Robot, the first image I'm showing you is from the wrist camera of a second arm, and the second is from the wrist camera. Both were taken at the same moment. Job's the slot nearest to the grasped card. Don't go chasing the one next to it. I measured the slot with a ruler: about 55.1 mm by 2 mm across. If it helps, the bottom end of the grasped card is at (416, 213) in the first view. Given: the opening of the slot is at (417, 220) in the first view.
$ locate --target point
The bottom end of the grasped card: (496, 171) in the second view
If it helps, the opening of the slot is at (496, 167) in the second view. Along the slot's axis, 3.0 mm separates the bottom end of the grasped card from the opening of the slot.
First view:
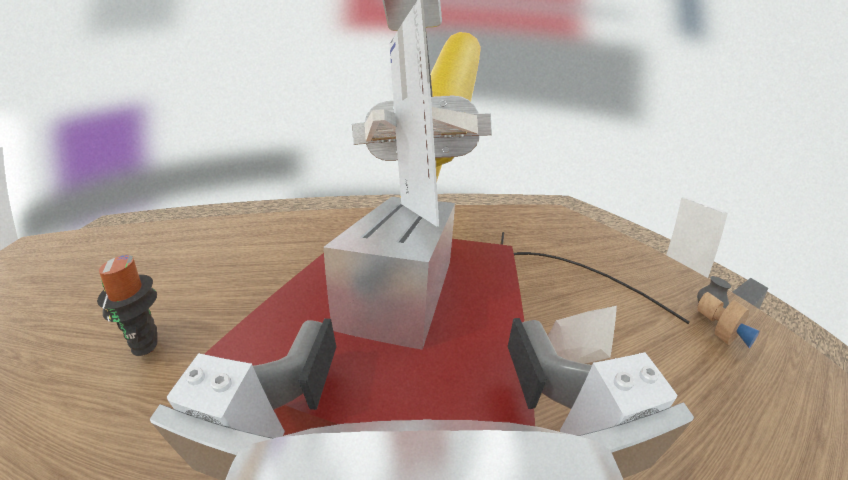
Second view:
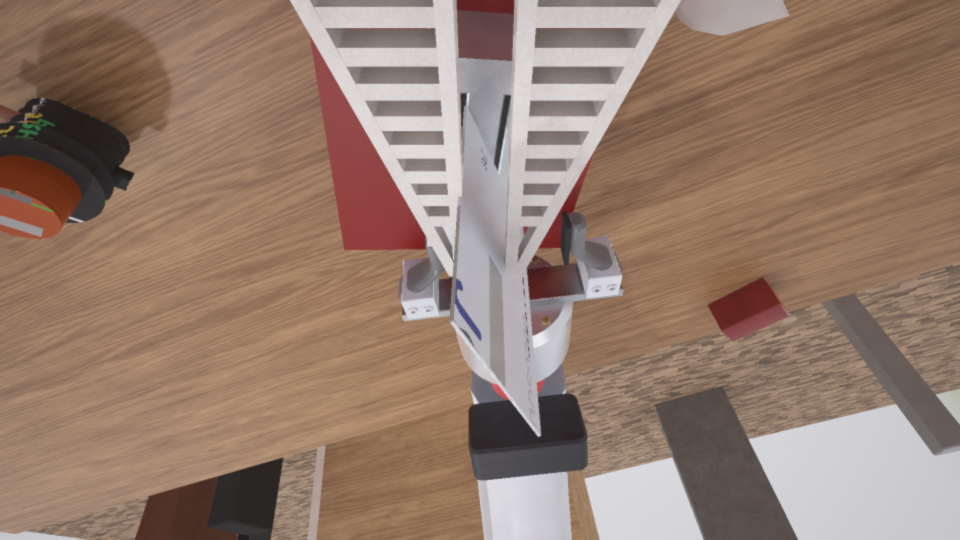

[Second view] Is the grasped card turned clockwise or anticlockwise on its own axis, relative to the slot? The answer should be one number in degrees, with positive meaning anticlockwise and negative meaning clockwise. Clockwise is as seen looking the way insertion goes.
+29

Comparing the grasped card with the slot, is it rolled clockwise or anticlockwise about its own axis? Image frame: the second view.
anticlockwise

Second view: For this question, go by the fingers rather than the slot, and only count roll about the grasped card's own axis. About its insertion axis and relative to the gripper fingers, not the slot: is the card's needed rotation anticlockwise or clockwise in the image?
clockwise

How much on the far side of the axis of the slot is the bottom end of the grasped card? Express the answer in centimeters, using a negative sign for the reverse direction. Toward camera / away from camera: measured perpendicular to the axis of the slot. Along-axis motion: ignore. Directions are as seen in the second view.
-0.05

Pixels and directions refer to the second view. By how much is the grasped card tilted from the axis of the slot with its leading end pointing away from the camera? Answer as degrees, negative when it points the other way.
+5

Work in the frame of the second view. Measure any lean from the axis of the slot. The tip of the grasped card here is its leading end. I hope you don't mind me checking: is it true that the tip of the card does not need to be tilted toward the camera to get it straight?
No
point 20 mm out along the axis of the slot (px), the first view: (419, 175)
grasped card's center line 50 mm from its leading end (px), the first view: (408, 99)
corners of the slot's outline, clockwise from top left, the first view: (426, 205), (430, 205), (403, 242), (397, 241)
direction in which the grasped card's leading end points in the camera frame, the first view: [0.07, 0.96, 0.29]
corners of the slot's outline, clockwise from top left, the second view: (504, 97), (511, 97), (489, 222), (484, 222)
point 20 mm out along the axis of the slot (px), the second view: (504, 204)
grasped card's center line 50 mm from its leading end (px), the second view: (499, 273)
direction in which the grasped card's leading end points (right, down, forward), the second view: [0.00, -0.72, 0.70]
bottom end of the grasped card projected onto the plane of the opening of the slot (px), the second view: (495, 166)
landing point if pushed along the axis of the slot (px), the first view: (416, 219)
